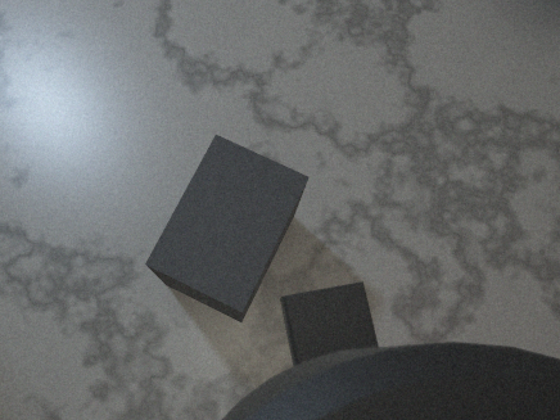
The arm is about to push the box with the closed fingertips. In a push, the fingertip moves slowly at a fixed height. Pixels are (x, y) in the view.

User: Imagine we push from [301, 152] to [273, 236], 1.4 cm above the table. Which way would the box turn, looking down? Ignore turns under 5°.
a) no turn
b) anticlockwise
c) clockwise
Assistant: c
